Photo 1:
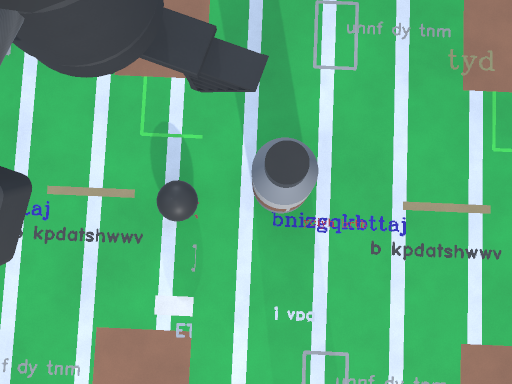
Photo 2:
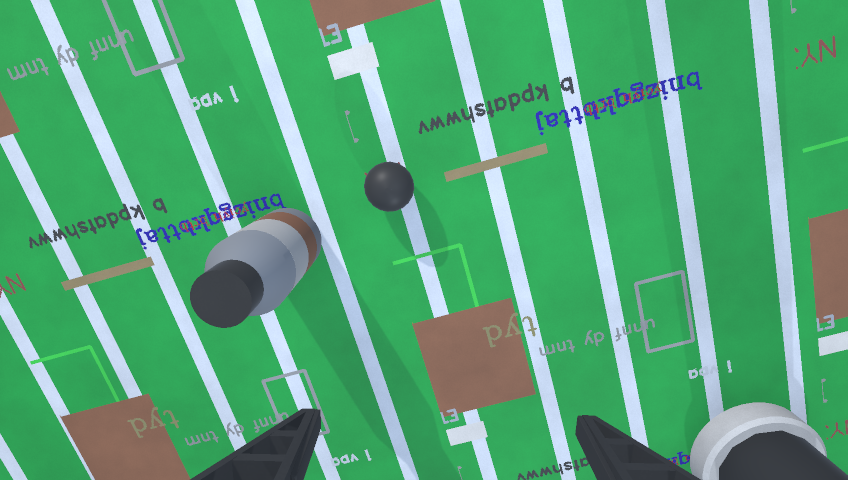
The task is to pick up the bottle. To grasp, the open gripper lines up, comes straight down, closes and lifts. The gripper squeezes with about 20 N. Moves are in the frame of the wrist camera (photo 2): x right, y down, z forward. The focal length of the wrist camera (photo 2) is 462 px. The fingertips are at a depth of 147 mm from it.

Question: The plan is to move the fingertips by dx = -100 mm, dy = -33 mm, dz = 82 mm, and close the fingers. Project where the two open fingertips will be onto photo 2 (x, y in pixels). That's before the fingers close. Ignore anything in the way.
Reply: (155, 288) and (319, 292)

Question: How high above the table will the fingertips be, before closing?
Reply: 89 mm

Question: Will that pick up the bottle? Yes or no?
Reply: Yes

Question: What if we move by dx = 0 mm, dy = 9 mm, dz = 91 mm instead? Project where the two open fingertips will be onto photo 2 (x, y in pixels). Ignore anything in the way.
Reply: (360, 367) and (517, 371)

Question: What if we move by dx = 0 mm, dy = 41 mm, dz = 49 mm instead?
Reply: (346, 470) and (537, 475)
